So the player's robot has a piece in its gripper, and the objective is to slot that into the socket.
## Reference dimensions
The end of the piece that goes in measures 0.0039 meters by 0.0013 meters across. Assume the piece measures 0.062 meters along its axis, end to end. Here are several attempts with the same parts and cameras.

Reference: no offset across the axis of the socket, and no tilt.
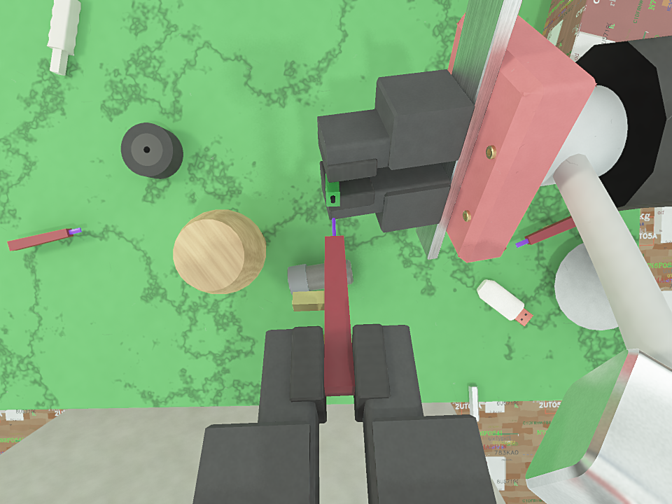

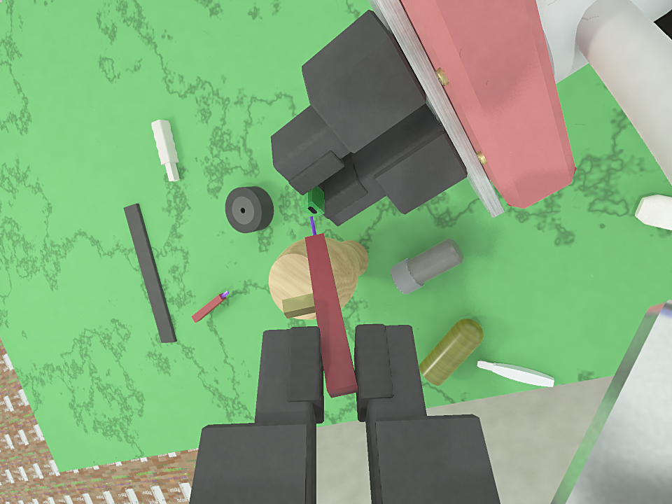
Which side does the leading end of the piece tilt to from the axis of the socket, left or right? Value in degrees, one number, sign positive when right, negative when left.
-9
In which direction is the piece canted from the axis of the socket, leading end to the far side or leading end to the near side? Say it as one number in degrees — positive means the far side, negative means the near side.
-2

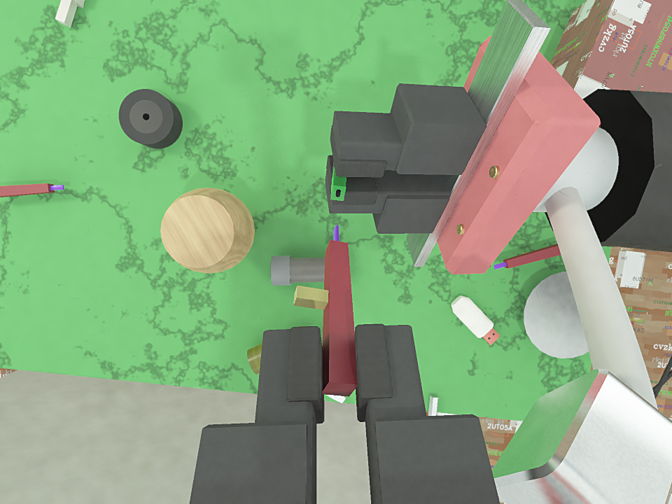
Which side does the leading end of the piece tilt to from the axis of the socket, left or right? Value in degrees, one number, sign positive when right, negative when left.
-3
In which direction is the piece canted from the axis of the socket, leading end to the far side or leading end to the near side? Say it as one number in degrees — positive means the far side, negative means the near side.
5
